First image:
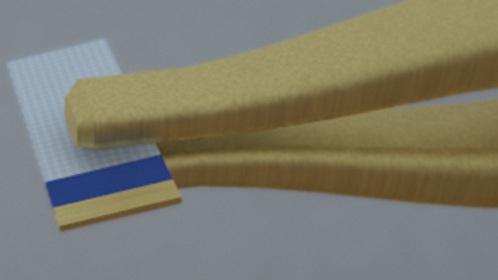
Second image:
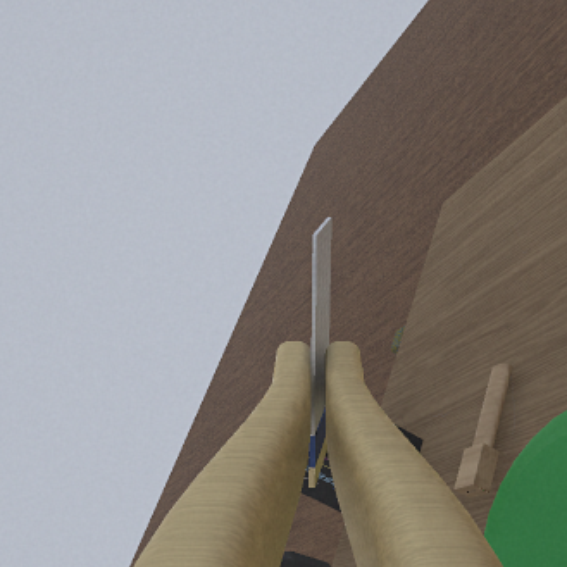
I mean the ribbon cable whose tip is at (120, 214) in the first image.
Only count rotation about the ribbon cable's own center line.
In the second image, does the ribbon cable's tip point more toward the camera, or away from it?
Away

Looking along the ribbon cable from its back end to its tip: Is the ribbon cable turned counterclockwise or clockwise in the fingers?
Clockwise

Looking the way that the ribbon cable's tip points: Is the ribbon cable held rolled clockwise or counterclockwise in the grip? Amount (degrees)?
Clockwise, 9 degrees

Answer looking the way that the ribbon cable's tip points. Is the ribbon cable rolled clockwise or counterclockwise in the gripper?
Clockwise
